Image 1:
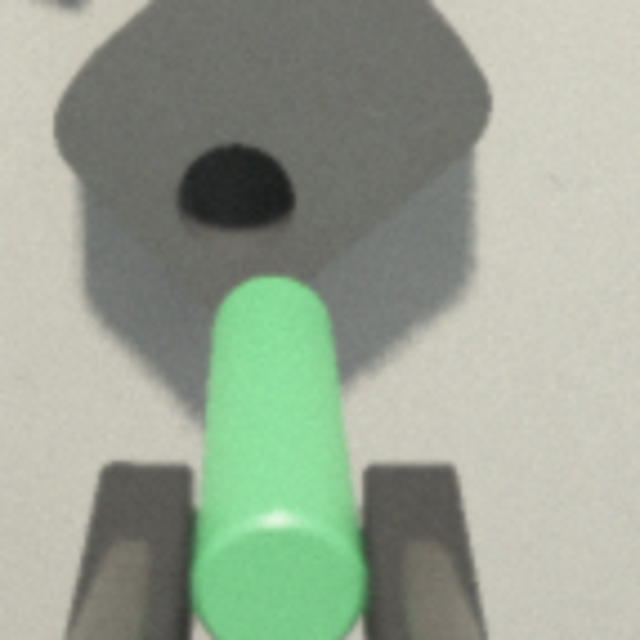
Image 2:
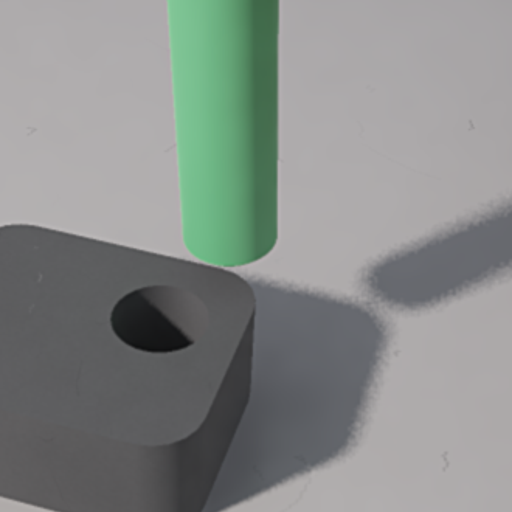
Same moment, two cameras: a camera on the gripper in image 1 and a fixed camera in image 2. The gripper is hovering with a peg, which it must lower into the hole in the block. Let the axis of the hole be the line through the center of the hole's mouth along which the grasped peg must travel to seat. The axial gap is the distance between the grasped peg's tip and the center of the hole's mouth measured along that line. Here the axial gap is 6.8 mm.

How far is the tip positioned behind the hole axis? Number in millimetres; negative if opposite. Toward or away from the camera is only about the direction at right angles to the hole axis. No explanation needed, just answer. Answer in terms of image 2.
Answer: 13.1
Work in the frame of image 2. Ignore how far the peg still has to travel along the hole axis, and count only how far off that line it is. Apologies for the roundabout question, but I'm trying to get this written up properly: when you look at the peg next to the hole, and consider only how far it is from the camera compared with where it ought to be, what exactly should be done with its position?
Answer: Move it closer to the camera
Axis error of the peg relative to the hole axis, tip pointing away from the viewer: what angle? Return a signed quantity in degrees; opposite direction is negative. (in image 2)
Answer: 0
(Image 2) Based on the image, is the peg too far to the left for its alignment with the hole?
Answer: No
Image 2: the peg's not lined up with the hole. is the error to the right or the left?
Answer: to the right
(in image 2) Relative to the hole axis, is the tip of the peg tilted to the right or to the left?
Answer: right
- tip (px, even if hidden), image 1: [272, 331]
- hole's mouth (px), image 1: [235, 201]
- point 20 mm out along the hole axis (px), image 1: [230, 246]
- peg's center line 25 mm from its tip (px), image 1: [273, 396]
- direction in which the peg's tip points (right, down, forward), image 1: [-0.02, -0.30, 0.95]
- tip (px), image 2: [230, 238]
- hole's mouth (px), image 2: [160, 318]
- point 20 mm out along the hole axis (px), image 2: [158, 225]
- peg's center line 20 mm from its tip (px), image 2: [227, 143]
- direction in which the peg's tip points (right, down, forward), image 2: [0.00, 0.69, 0.72]
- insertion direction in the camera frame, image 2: [-0.05, 0.70, 0.71]
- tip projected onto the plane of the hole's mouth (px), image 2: [229, 268]
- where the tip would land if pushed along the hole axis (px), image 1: [272, 314]
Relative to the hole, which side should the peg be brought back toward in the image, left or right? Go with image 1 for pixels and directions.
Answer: Left
